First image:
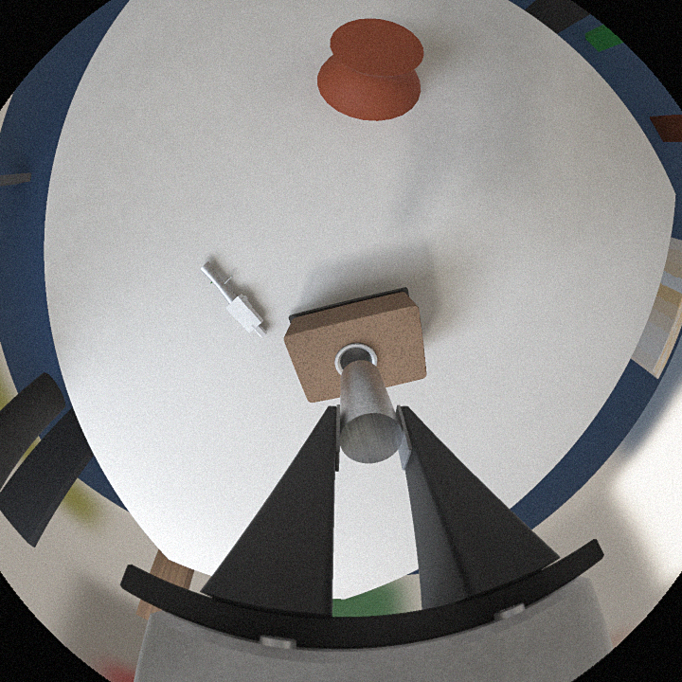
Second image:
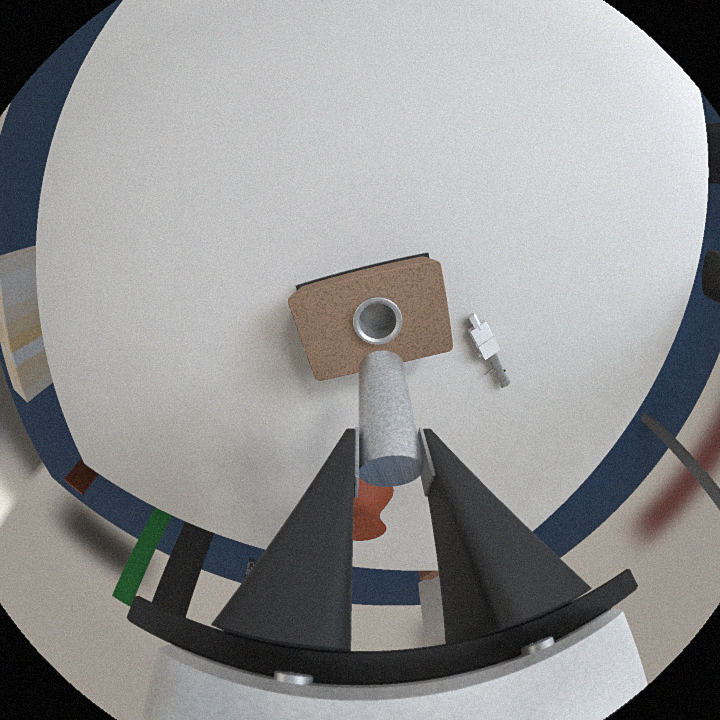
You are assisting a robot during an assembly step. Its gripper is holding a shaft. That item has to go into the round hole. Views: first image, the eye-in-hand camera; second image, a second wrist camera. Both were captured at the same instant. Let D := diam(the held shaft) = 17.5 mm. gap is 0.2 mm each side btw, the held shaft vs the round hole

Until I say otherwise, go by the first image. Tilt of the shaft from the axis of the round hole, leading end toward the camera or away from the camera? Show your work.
If it were straight, the shaft would be seen about 34° from end-on
It's seen about 23° from end-on
Its rear end leans 34 - 23 = 11° toward the camera, so its leading end points away from the camera
Answer: Away
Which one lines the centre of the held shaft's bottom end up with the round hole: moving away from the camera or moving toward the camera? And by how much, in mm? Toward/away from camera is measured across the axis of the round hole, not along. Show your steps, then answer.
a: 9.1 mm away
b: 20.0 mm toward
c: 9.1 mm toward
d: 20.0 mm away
The first image: leading end at (360, 379), round hole at (356, 363)
The second image: leading end at (381, 369), round hole at (377, 322)
Let g be the gap along the axis, d the offset away from the first image's camera, and s the offset to the right in the first image
s ≈ 1.3 mm
In the first image it looks 7.2 mm out along the axis: 0.5 g + 0.86 d - 0.01 s = 7.2
In the second image it looks 17.8 mm out along the axis: 0.31 g - 0.95 d - 0.08 s = 17.8
Solving: g = 30.0 mm, d = -9.1 mm
Answer: a
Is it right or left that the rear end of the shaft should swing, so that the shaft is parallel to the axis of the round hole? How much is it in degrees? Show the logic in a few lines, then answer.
Leading end at (360, 379)
30 mm back along its center line: (366, 414)
If it were straight, that would be at (366, 428)
The difference has a component of 1.9 px right
At about 3.05 px/mm, that's 1.9 / 3.05 = 0.6 mm
Its rear end leans asin(0.6 / 30) = 1° that way, so its leading end points left
Answer: 1 deg left
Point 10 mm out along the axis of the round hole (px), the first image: (357, 372)
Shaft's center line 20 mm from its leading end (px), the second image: (385, 407)
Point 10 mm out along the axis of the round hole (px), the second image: (379, 329)
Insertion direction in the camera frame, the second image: [0.00, -0.43, 0.90]
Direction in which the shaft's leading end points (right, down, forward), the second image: [0.00, -0.60, 0.80]
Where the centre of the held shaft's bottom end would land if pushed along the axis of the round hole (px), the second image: (377, 340)
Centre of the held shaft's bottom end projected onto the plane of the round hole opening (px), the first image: (357, 348)
